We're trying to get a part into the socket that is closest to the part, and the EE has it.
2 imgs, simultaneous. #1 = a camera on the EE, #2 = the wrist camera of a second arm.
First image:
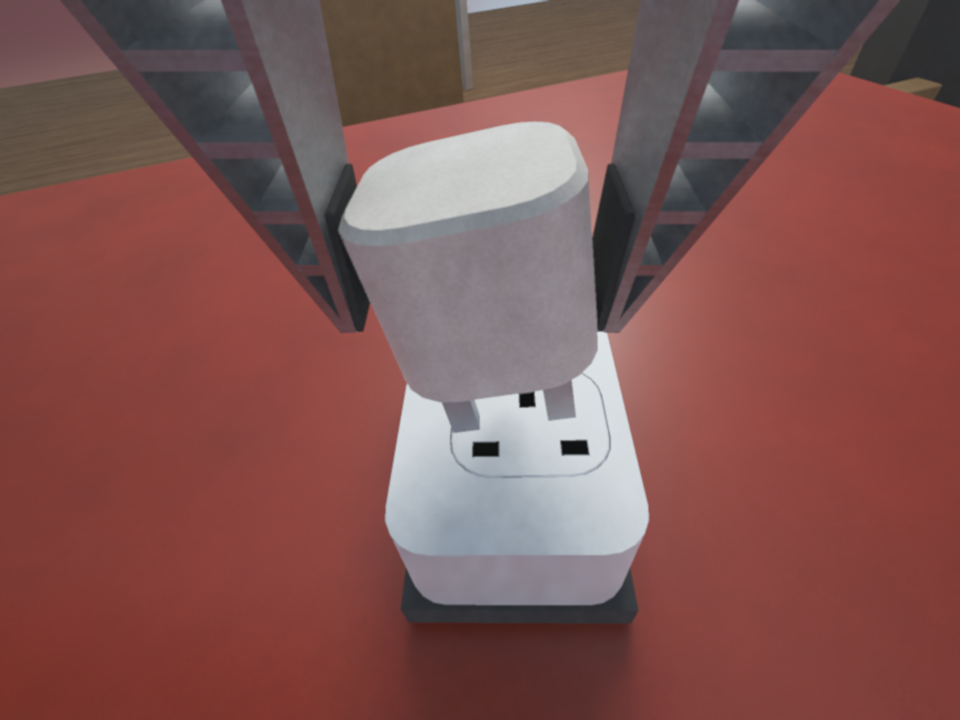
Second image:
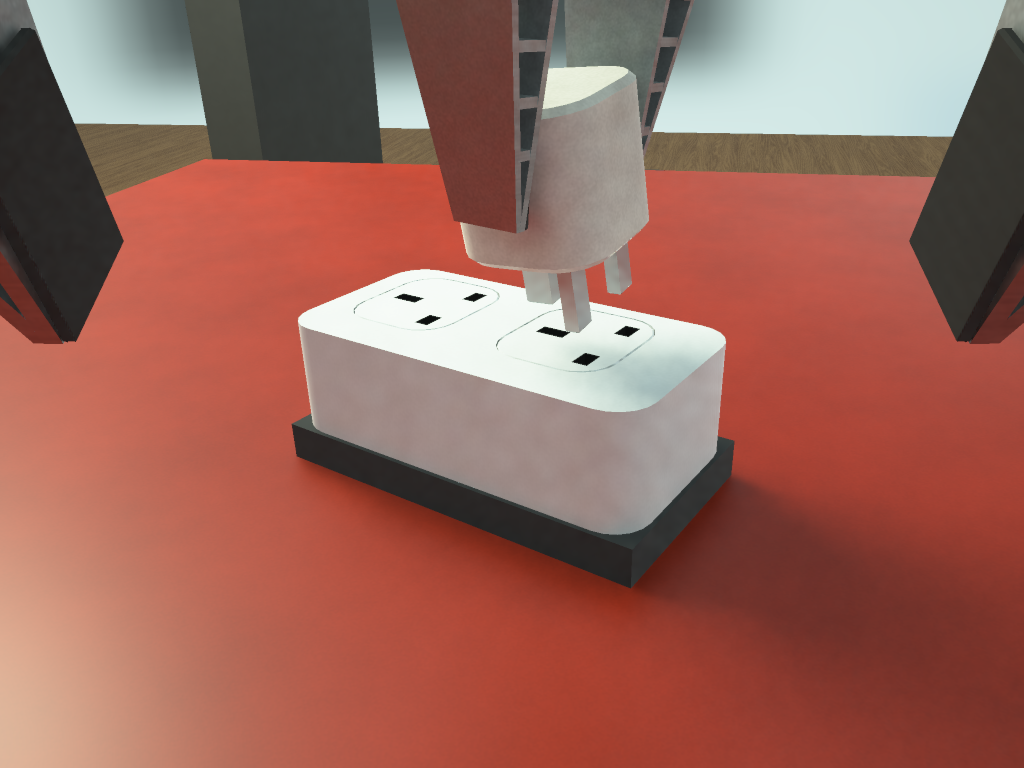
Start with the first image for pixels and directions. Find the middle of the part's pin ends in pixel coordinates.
(512, 390)
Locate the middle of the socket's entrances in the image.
(528, 417)
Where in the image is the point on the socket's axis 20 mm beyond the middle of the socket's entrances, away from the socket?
(528, 365)
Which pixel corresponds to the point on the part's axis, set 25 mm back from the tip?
(492, 310)
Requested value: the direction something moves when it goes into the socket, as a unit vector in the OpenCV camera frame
[0.07, 0.69, 0.72]
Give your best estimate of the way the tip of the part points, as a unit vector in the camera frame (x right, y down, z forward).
[0.21, 0.73, 0.65]
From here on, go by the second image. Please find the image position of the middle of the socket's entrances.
(576, 337)
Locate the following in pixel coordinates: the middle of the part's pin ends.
(568, 303)
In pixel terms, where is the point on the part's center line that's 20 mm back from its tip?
(557, 232)
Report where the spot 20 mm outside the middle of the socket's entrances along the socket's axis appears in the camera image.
(577, 266)
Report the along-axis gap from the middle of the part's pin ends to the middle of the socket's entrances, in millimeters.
11
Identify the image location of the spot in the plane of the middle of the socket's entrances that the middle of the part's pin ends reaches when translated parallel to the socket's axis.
(568, 342)
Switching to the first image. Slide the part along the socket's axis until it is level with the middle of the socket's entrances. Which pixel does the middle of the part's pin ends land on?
(512, 417)
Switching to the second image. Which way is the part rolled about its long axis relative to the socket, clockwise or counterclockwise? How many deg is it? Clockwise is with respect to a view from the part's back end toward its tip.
1.2 degrees counterclockwise
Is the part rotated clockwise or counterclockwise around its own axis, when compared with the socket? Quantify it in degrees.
1.2 degrees counterclockwise
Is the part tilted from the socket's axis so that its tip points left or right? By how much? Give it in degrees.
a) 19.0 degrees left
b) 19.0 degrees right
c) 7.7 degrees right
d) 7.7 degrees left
c
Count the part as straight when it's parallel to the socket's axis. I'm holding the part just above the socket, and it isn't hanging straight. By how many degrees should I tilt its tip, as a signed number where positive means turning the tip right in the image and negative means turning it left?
-7.7°
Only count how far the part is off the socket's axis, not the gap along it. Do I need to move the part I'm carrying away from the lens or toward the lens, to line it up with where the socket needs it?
I need to move it away from the lens.
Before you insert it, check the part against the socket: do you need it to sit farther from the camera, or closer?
Farther
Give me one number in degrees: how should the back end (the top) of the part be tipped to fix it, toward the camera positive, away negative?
-5.0°
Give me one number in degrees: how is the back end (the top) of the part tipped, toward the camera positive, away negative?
+5.0°
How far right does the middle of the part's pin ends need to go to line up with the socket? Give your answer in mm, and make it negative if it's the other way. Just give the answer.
2
